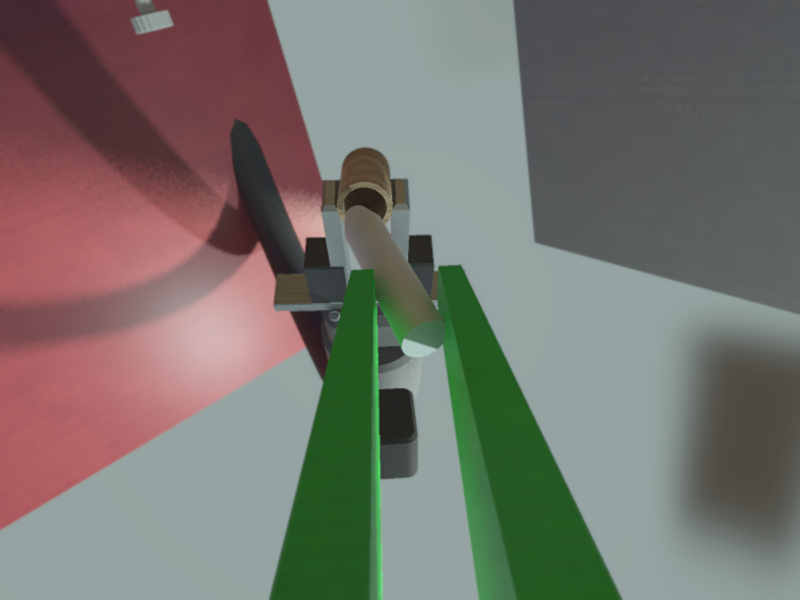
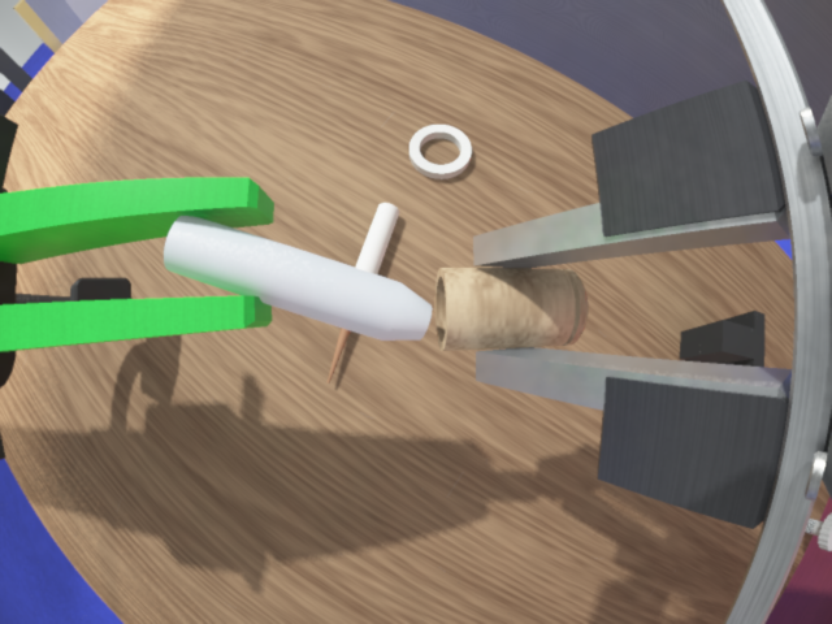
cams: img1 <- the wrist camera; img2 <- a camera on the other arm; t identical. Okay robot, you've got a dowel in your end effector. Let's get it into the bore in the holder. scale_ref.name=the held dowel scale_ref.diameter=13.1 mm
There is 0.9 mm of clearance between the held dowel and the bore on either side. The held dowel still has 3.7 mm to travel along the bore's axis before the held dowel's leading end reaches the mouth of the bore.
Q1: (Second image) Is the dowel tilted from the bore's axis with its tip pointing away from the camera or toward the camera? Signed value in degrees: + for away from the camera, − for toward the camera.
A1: +8

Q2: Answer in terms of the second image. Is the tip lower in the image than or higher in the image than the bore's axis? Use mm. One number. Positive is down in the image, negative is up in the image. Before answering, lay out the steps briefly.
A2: Tip at [424, 322], bore at [440, 309]
Gap along the axis ≈ 3.7 mm
Pushed straight in, it lands at [441, 321]
Its miss has a component of 12.6 px down in the image
Scale that way ≈ 4.51 px/mm
Offset = 12.6 / 4.51 = 2.8 mm
=> +2.8

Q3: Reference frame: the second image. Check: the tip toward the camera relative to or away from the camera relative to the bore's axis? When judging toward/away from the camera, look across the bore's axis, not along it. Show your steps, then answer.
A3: The second image: tip at [424, 322], bore at [440, 309]
The first image: tip at [356, 215], bore at [364, 207]
Let g be the gap along the axis, d the offset away from the second image's camera, and s the offset downward in the second image
s ≈ 2.8 mm
In the second image it looks 3.5 mm out along the axis: 0.99 g + 0.15 d = 3.5
In the first image it looks 2.7 mm out along the axis: 0.45 g - 0.89 d + 0.08 s = 2.7
Solving: g = 3.7 mm, d = -0.9 mm
=> Toward

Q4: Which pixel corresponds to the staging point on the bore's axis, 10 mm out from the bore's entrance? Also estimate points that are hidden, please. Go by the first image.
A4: [364, 222]

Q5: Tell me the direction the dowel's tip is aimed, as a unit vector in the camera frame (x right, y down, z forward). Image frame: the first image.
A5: [-0.36, -0.65, 0.67]

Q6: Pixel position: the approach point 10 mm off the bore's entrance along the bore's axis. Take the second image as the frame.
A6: [395, 310]

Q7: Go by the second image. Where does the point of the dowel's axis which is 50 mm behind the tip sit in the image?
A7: [209, 252]

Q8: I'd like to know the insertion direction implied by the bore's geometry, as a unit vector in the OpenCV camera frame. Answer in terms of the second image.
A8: [1.00, -0.02, 0.09]

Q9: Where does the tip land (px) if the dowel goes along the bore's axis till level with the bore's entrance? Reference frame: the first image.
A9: [356, 210]

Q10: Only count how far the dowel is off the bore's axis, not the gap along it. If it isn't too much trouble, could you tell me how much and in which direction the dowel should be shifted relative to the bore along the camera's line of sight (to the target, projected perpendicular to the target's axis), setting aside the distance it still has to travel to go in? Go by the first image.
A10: 1.2 mm toward the camera

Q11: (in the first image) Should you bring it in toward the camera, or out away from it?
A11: In toward the camera
